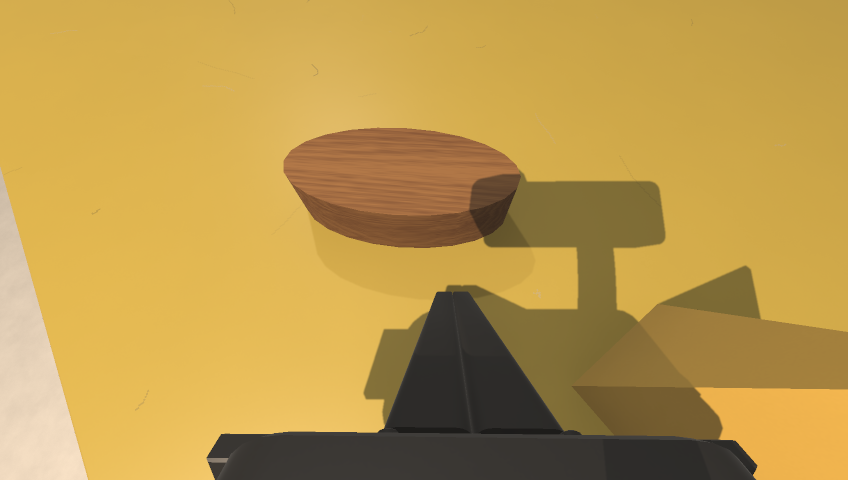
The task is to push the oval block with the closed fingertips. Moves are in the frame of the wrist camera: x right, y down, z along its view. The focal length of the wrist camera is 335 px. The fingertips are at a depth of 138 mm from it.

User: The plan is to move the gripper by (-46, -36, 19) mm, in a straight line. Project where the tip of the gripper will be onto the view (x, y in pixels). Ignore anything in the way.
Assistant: (351, 212)

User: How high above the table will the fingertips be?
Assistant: 10 mm

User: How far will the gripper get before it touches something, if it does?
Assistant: About 40 mm

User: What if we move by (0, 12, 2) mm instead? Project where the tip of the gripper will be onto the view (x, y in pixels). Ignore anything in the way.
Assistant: (452, 323)

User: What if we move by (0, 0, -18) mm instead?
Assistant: (456, 304)
